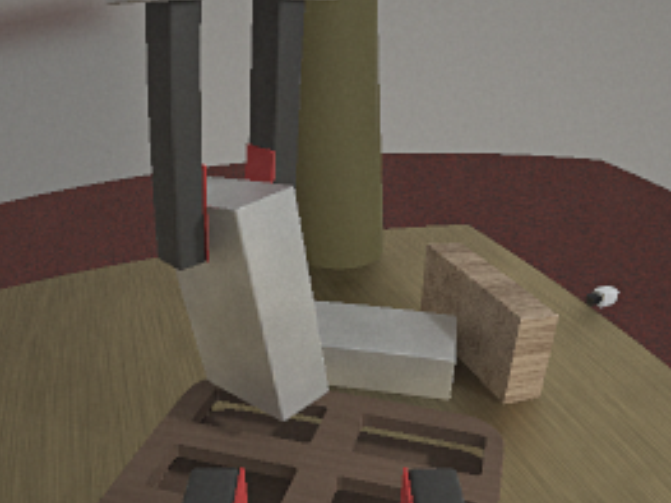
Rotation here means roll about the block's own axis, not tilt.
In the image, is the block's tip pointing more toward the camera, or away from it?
away

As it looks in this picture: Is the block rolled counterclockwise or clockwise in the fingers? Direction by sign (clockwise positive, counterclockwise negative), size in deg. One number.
0.5

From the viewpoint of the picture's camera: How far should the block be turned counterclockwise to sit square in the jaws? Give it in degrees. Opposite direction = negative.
0.5
